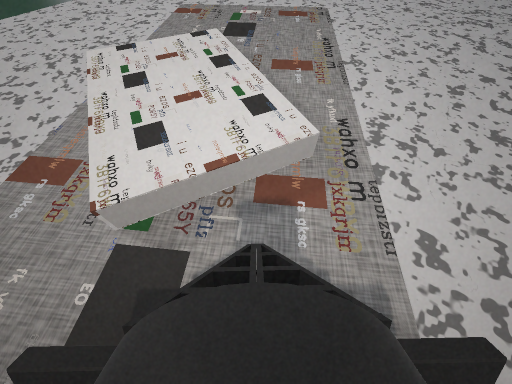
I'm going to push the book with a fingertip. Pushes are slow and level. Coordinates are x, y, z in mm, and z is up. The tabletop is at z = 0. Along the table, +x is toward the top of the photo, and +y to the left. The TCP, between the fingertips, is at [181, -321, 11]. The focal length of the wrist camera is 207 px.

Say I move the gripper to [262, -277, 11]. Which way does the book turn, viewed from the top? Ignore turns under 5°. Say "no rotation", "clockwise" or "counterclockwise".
no rotation

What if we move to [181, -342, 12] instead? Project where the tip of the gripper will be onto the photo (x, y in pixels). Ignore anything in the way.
[298, 252]

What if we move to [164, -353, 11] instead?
[324, 288]

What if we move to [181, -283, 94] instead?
[61, 113]
